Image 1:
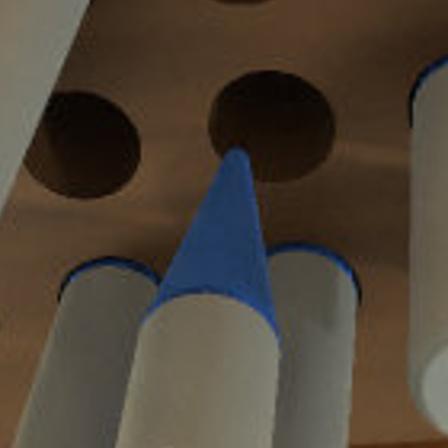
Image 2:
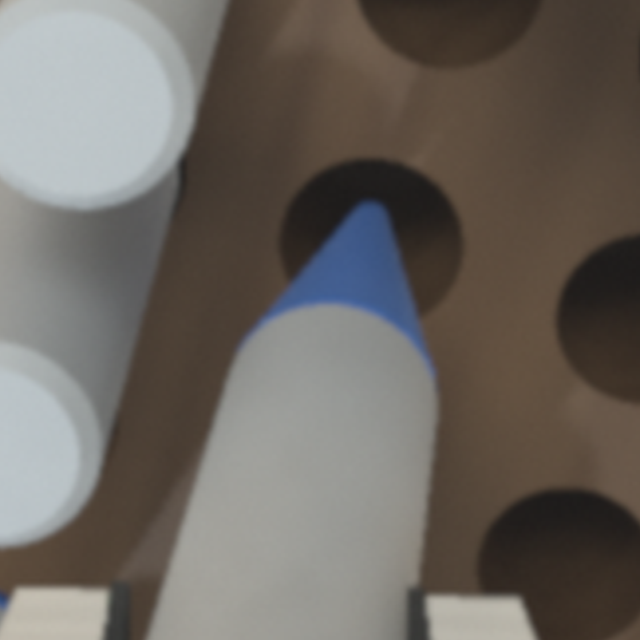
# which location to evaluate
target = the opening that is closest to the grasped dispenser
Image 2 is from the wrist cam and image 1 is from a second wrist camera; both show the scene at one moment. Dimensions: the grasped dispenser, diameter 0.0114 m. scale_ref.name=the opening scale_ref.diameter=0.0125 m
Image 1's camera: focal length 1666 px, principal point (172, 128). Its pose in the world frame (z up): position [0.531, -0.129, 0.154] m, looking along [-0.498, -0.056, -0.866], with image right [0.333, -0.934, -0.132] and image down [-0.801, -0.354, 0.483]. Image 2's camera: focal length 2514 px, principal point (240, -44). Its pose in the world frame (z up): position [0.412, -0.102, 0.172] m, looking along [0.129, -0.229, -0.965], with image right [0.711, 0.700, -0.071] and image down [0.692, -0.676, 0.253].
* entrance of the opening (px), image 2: (371, 245)
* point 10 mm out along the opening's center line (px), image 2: (367, 302)
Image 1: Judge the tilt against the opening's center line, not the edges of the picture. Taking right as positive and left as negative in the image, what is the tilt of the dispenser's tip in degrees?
-2°
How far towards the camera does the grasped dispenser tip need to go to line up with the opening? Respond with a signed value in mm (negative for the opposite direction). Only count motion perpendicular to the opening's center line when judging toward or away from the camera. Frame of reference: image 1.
2
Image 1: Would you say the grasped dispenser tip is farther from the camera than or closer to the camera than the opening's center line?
farther
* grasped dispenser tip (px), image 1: (236, 158)
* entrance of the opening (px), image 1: (271, 127)
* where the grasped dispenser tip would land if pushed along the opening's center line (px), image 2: (371, 198)
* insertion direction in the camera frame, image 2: [0.07, -0.25, 0.96]
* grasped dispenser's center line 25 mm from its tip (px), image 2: (337, 376)
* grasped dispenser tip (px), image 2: (370, 219)
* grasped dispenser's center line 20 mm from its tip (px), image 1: (217, 286)
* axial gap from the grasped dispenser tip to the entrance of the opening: 4 mm
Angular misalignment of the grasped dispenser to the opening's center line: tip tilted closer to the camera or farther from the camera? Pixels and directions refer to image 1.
closer
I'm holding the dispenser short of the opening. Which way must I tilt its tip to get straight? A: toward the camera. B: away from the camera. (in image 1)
B
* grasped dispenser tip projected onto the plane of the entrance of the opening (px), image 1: (240, 138)
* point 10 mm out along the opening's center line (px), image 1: (262, 180)
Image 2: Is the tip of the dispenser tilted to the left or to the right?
The tip is tilted to the right.
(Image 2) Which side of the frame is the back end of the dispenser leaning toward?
Left
